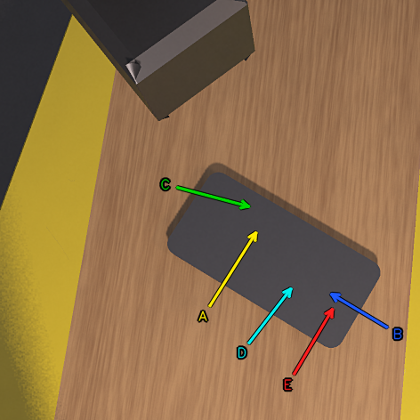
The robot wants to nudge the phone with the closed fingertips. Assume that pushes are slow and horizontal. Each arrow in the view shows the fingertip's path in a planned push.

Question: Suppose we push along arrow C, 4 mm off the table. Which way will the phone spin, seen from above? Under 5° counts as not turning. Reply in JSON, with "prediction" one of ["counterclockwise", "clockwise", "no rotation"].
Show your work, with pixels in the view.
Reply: The push goes from (177, 187) to (248, 206).
In the view, it goes mostly right.
The center of mass is at (273, 258).
The push's line passes above the center of mass.
Pushing right, above the center of mass, turns it clockwise.
Answer: {"prediction": "clockwise"}
